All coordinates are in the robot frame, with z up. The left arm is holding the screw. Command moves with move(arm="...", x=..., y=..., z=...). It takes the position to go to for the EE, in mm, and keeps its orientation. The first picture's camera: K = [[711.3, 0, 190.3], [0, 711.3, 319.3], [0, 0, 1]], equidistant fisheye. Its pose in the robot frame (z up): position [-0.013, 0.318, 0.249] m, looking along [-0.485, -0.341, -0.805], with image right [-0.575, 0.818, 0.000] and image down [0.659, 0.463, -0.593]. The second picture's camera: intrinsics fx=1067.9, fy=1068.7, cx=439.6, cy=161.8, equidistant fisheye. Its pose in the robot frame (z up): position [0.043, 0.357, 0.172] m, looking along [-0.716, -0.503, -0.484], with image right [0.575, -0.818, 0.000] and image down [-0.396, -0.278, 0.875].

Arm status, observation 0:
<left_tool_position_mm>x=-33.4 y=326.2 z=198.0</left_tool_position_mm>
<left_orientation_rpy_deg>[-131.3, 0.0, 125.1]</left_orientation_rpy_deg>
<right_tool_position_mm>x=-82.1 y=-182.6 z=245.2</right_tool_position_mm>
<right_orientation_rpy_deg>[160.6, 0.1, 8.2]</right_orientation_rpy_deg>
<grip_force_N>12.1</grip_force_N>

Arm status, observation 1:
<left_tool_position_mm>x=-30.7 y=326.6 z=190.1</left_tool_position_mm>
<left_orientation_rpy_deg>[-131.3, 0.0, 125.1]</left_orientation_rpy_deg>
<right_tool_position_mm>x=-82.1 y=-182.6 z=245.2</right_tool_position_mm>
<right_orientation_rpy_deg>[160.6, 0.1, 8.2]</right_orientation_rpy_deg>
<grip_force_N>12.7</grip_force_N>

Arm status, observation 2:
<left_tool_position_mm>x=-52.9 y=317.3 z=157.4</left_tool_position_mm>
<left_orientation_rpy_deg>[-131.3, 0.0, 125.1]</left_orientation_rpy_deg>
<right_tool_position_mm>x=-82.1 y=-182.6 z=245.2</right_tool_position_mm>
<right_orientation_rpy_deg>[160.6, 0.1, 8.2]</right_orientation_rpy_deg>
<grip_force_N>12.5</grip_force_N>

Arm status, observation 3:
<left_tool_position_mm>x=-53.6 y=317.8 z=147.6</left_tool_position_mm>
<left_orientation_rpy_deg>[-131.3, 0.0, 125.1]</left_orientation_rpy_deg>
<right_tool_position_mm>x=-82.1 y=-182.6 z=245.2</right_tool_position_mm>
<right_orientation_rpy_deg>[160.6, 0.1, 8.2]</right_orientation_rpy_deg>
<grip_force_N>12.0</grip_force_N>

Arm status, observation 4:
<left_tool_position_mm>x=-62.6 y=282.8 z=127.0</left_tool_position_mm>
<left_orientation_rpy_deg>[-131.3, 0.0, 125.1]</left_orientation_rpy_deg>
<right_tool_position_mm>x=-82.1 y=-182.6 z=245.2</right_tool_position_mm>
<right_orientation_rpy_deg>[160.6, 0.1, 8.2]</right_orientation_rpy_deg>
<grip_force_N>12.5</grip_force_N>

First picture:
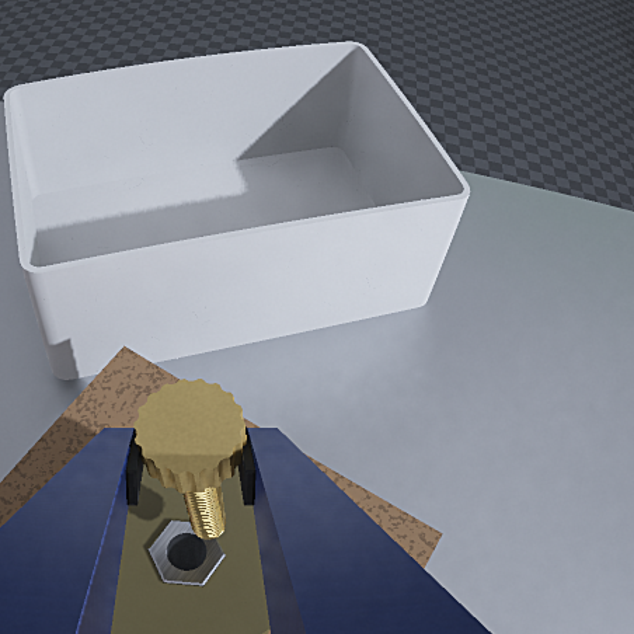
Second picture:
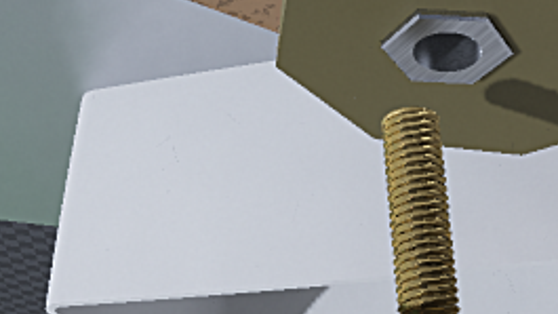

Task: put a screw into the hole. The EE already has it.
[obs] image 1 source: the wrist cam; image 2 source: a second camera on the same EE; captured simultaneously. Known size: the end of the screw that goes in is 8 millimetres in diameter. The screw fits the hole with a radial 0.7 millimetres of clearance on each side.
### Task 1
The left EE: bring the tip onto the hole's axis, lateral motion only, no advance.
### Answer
move(arm="left", x=-56.5, y=281.0, z=127.0)

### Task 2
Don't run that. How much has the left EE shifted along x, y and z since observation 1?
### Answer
x=-31.9 y=-43.8 z=-63.1

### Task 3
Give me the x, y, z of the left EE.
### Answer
x=-62.6 y=282.8 z=127.0

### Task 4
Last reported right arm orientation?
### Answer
[160.6, 0.1, 8.2]
